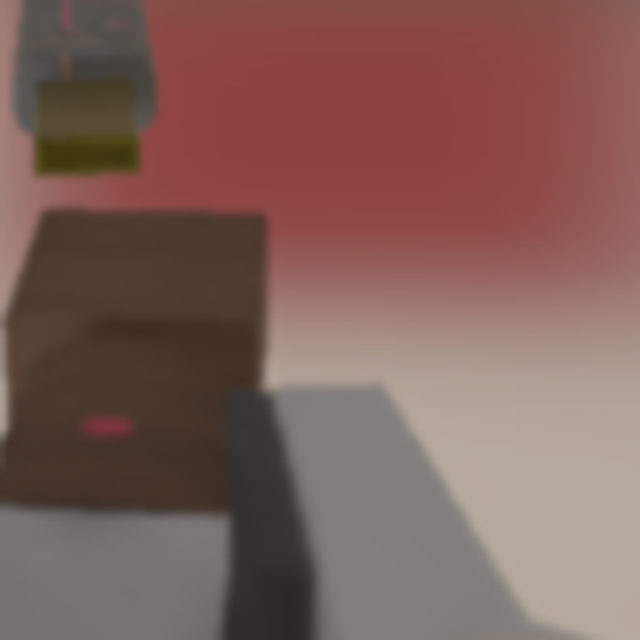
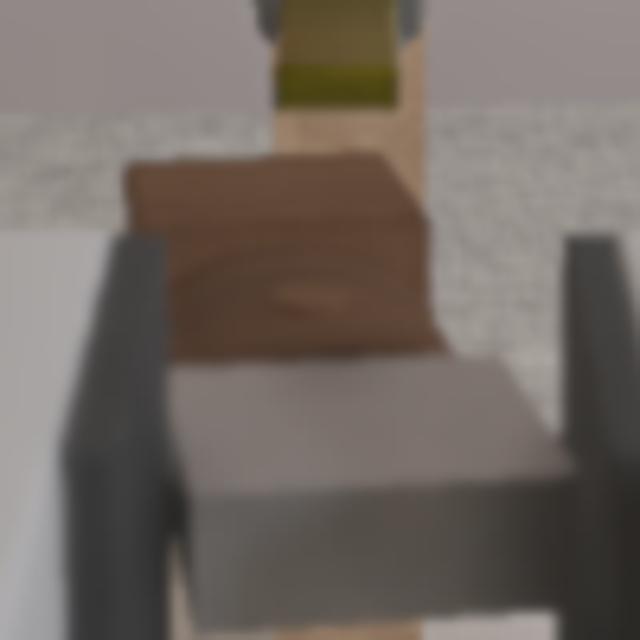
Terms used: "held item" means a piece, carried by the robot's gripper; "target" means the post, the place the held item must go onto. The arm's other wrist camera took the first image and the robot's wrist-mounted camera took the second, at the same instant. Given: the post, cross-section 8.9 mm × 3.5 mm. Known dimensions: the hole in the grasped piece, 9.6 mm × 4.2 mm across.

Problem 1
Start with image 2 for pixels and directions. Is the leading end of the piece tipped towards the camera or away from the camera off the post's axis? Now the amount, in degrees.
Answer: Away, 8 degrees
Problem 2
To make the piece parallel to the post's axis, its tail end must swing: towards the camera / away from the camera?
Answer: Away
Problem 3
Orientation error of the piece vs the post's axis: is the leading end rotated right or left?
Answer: Left
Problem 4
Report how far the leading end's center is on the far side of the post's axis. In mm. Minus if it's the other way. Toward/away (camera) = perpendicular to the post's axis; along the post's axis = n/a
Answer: -0.2
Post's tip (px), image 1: (86, 158)
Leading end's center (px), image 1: (155, 275)
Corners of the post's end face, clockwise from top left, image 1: (38, 145), (134, 143), (134, 170), (39, 172)
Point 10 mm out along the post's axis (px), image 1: (88, 191)
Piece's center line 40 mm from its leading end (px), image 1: (78, 615)
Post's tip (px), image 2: (336, 91)
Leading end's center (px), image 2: (256, 239)
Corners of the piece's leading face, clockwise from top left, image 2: (122, 159), (387, 149), (388, 316), (125, 329)
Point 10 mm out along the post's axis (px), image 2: (334, 138)
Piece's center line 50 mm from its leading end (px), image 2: (383, 542)
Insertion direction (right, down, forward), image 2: [0.00, -0.24, 0.97]
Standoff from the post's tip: 29.3 mm
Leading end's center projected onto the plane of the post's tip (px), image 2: (274, 83)
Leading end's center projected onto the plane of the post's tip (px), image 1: (140, 163)
